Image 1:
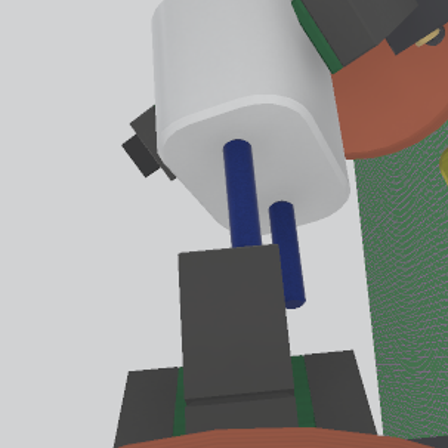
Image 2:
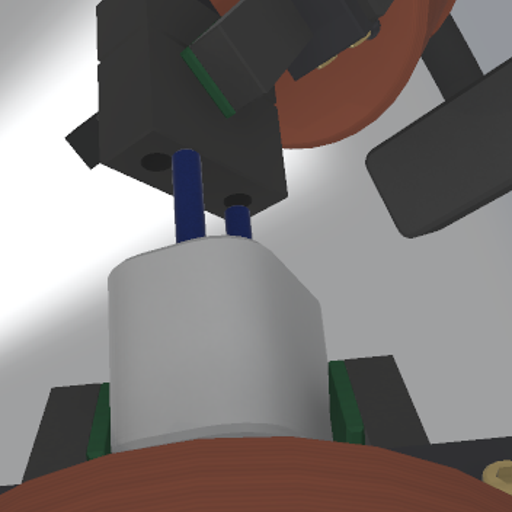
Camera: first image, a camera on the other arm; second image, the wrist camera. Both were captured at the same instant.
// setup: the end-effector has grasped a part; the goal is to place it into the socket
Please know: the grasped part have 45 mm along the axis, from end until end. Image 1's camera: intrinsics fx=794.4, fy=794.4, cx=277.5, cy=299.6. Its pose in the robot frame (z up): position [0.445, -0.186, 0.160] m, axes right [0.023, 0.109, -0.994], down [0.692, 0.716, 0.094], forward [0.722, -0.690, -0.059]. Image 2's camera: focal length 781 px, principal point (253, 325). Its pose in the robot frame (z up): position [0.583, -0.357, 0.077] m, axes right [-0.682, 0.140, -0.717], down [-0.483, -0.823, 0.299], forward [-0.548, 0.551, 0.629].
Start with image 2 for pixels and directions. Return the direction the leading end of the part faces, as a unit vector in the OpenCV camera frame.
[-0.08, -0.93, 0.36]
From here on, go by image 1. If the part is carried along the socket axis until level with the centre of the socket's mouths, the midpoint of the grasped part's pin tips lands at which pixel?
(274, 304)
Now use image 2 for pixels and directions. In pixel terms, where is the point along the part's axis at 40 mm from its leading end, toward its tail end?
(231, 427)
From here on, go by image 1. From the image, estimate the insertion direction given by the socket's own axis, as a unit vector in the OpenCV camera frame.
[0.09, 0.90, -0.43]
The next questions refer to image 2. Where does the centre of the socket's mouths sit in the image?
(199, 182)
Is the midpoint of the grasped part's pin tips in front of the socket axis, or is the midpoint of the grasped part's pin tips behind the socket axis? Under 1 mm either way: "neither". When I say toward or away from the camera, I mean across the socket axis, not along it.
in front
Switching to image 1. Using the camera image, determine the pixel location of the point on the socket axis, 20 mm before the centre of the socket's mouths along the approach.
(227, 185)
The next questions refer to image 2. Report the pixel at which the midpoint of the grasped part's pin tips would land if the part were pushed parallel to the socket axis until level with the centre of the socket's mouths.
(211, 163)
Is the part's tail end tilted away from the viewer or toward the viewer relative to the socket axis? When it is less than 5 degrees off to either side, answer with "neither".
neither
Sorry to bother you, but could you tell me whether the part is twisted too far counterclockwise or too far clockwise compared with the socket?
Clockwise
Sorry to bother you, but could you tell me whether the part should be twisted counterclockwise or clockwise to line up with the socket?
Counterclockwise
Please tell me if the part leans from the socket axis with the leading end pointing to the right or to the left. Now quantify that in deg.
0 degrees
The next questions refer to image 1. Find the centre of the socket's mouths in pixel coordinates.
(236, 300)
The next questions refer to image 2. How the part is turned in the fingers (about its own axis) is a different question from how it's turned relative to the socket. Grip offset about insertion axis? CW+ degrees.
-21°
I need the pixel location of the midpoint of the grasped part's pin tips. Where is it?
(213, 184)
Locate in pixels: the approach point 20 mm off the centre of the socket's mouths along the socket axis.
(207, 290)
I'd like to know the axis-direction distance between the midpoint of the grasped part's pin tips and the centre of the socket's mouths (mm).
4 mm
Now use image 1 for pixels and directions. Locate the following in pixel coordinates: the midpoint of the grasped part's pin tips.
(271, 281)
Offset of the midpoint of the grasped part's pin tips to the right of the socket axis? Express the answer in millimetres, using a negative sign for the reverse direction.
5
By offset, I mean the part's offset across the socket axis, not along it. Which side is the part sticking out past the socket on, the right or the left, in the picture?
right
